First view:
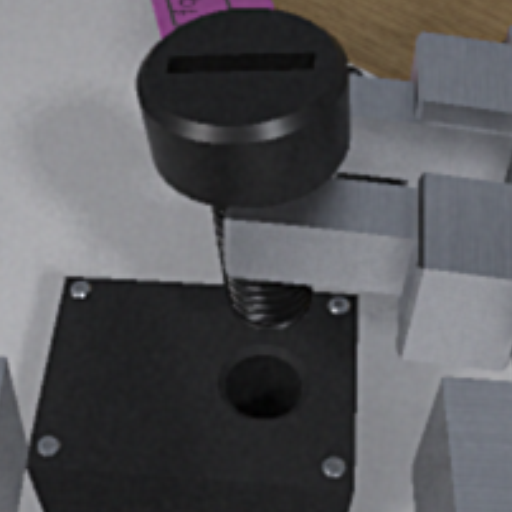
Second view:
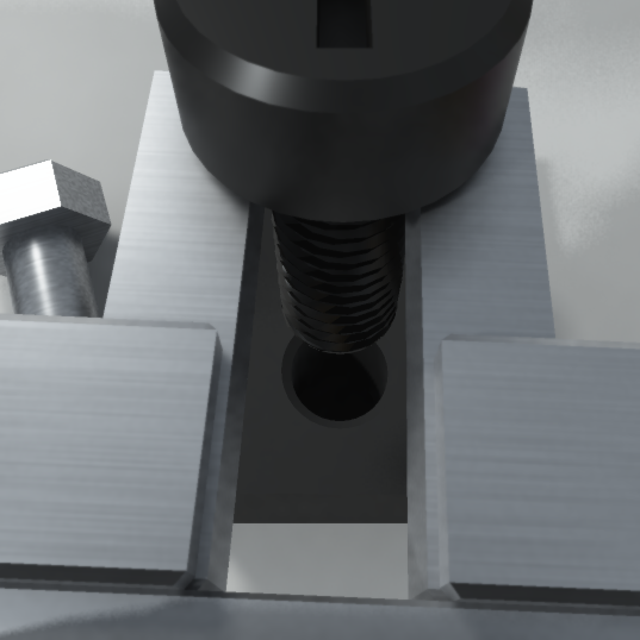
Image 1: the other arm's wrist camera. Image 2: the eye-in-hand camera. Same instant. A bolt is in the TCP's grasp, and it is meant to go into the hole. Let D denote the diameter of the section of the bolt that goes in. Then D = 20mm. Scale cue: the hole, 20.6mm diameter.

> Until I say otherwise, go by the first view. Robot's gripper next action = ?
Swing the bolt's back end 6° right, pivoting on its lower end. Move the bolt 1 mm away from the camera. Then slide it straight in.
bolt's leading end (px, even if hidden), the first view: (270, 298)
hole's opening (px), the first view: (263, 382)
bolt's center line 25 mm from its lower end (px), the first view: (261, 227)
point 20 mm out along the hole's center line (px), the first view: (266, 338)
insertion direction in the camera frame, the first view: [0.01, 0.45, 0.89]
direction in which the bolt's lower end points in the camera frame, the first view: [0.11, 0.44, 0.89]
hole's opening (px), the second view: (339, 369)
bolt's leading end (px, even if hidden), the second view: (339, 302)
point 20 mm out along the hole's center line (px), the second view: (342, 335)
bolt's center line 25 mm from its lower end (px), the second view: (340, 218)
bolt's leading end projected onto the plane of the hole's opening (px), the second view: (334, 371)
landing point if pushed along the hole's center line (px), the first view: (265, 385)
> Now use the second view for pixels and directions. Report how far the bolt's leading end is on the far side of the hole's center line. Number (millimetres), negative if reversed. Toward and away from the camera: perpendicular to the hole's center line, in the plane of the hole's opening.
-1
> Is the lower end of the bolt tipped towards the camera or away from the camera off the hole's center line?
towards
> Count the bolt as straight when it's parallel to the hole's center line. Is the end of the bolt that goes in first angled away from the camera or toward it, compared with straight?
toward
